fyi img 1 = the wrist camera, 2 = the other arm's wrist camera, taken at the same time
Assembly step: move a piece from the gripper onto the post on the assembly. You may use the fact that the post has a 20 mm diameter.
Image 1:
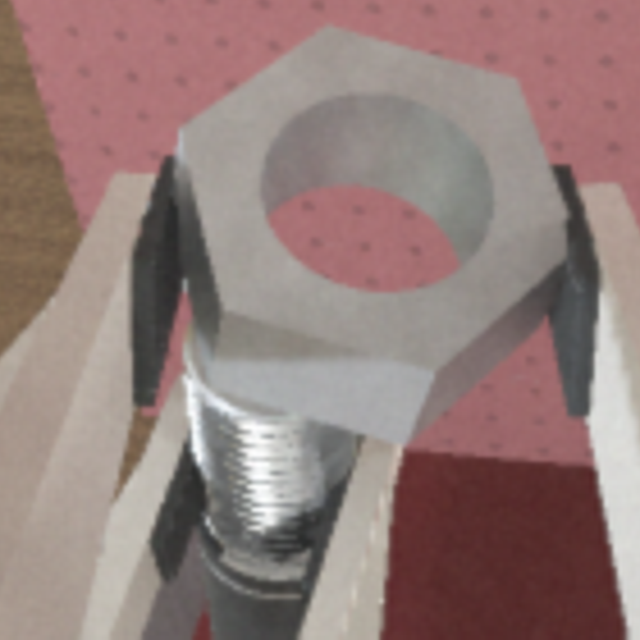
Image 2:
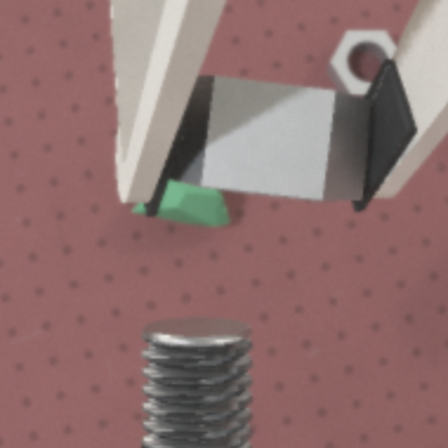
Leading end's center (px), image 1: (353, 276)
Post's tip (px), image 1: (272, 343)
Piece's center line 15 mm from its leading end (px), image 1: (375, 200)
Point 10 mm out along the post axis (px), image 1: (270, 297)
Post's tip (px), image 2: (197, 326)
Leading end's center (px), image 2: (254, 187)
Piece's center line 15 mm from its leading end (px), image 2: (265, 99)
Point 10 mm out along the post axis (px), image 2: (197, 269)
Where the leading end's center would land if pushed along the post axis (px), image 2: (254, 330)
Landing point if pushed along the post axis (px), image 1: (350, 391)
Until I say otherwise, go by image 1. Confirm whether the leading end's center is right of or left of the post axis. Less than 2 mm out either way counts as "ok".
Right
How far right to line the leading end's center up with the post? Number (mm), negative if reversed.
-8
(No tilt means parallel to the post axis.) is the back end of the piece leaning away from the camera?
no
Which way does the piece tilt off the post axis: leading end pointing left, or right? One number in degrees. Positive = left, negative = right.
6
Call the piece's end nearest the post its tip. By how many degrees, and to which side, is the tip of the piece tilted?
6° to the left
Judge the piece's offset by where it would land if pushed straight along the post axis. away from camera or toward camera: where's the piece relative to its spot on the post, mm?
toward camera, 6 mm
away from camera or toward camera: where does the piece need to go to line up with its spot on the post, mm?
away from camera, 6 mm
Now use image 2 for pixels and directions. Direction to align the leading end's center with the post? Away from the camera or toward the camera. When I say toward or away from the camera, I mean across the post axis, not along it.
Away
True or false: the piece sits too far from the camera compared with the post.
False
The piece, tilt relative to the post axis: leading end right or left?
Left
